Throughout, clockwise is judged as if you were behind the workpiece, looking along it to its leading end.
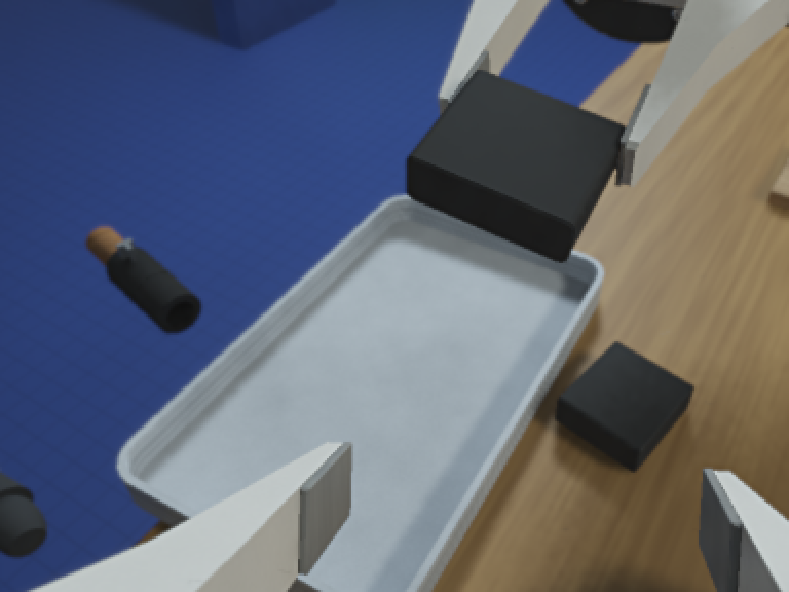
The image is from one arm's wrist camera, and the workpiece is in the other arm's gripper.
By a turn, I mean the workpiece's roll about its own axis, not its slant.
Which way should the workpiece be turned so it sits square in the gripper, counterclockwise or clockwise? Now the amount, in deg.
8° clockwise
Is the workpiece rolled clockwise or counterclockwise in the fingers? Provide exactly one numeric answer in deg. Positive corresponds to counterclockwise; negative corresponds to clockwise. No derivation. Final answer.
8
